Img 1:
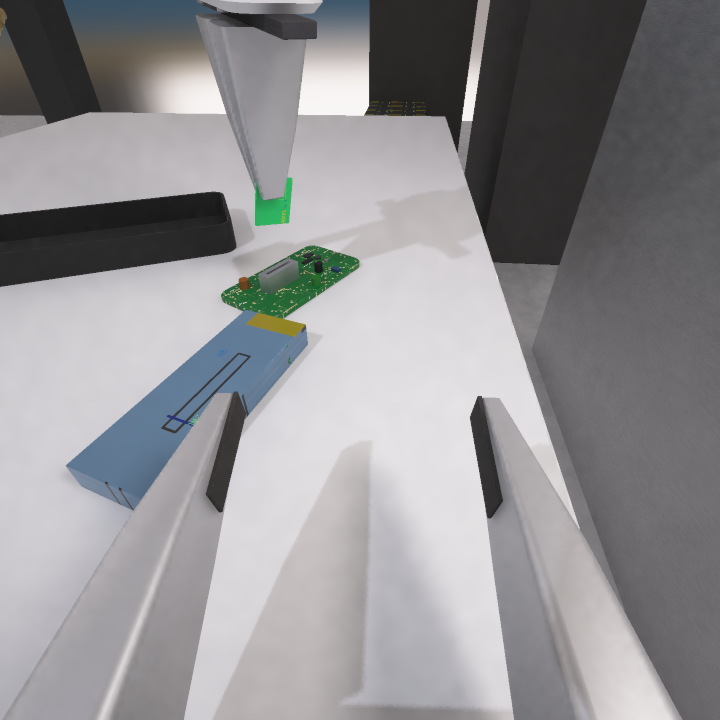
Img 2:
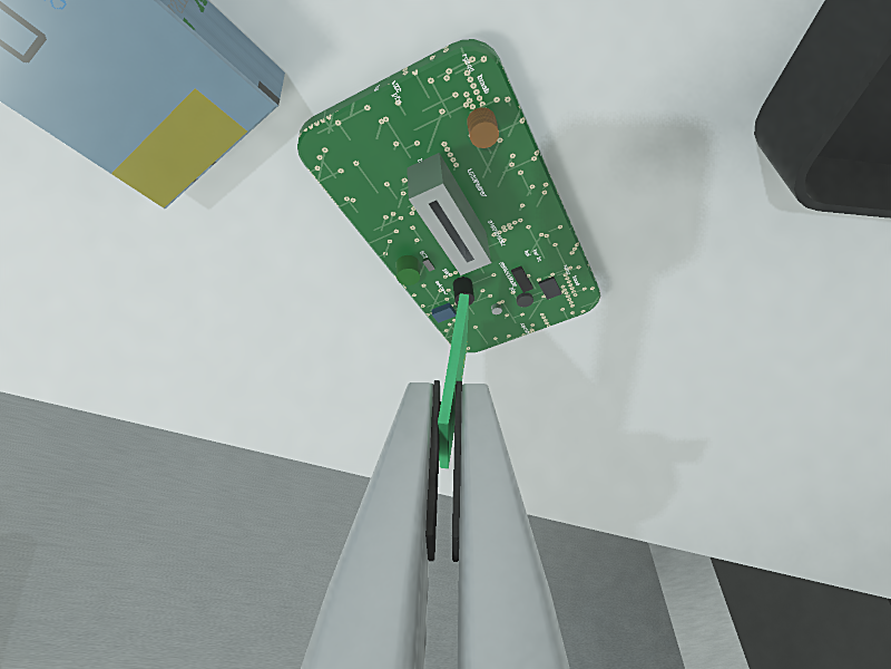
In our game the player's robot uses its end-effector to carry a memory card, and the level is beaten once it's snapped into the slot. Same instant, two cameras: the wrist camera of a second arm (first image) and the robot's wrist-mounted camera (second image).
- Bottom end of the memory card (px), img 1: [272, 223]
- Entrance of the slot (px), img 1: [278, 267]
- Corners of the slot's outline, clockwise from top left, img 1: [265, 273], [288, 261], [290, 261], [267, 274]
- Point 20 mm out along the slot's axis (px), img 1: [274, 242]
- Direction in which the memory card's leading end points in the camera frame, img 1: [-0.20, 0.66, 0.73]
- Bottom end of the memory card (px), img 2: [463, 324]
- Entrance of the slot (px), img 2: [452, 233]
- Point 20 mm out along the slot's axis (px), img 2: [459, 284]
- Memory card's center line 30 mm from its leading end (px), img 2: [444, 439]
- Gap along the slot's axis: 33.1 mm
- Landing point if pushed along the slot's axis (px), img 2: [452, 233]
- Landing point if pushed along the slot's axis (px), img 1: [278, 267]

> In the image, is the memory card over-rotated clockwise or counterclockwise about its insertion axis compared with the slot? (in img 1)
clockwise

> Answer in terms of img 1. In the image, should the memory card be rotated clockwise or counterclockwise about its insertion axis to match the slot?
counterclockwise

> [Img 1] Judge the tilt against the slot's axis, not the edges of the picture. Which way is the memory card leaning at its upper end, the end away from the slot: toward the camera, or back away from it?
Toward the camera

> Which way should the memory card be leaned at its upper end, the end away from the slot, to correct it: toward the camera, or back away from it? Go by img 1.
Back away from it

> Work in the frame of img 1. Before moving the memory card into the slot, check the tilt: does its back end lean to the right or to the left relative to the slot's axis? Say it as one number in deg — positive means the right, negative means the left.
9.8

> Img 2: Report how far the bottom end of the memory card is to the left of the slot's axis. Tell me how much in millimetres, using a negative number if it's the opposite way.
0.1
